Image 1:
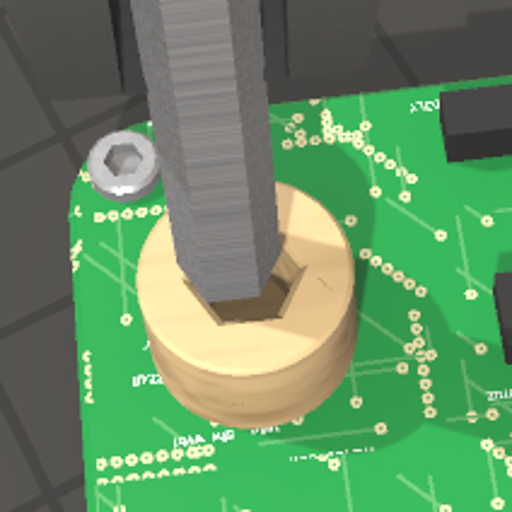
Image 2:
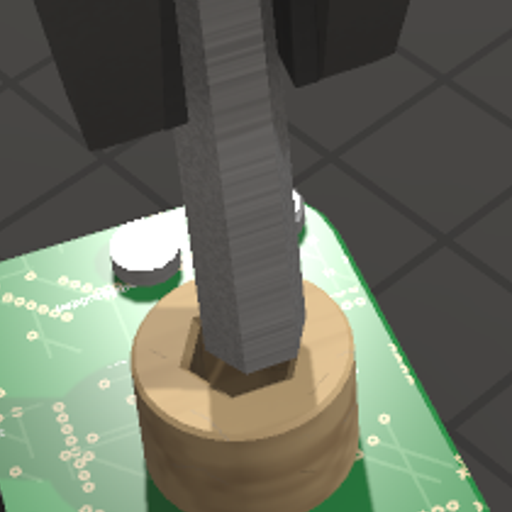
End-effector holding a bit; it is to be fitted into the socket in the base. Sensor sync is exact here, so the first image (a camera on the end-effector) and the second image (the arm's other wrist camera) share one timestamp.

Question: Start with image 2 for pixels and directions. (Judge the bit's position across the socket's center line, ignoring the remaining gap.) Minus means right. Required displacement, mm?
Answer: 1 mm

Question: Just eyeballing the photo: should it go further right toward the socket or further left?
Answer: It should go further left.

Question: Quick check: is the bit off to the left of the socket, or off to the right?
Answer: It's off to the right.
